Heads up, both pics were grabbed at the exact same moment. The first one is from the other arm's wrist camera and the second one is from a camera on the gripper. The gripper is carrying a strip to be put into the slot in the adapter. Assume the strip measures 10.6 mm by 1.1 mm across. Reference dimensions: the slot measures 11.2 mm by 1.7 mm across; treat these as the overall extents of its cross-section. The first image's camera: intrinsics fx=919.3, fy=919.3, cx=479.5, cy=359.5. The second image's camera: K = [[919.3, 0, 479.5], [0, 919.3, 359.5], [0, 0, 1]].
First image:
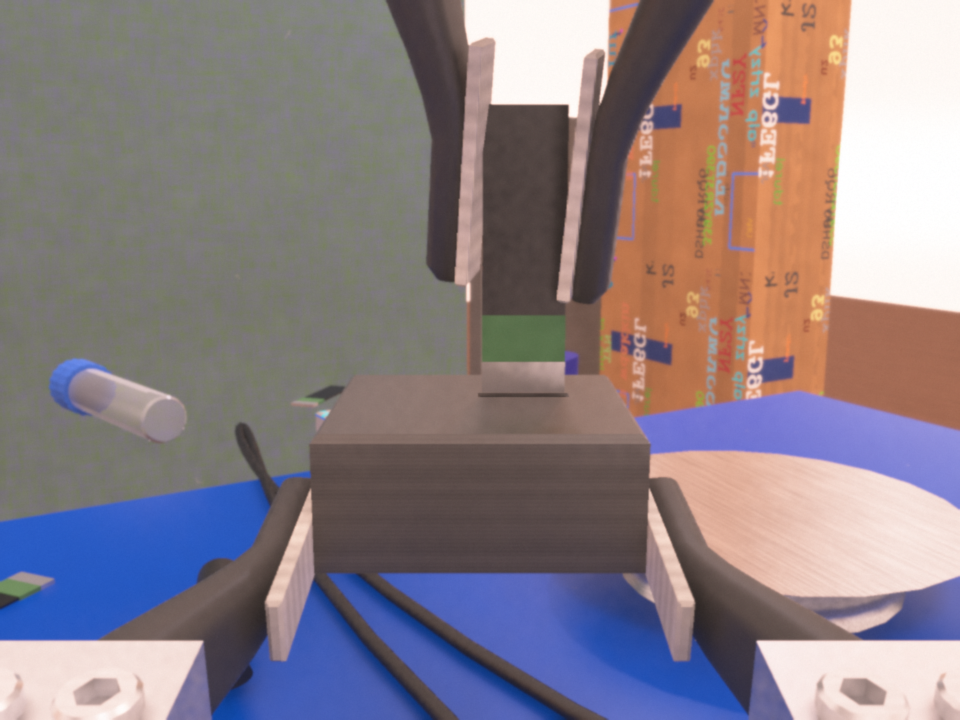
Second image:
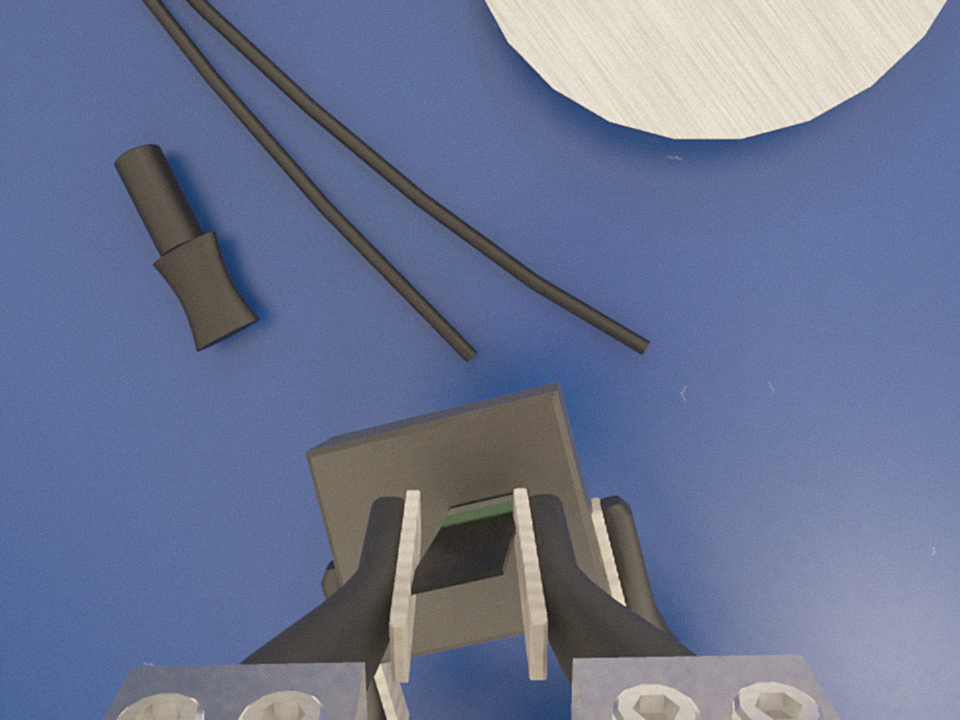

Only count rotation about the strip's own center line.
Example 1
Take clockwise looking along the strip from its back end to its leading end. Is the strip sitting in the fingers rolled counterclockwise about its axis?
yes
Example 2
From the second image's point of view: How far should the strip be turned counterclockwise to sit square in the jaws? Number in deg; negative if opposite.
-13.7
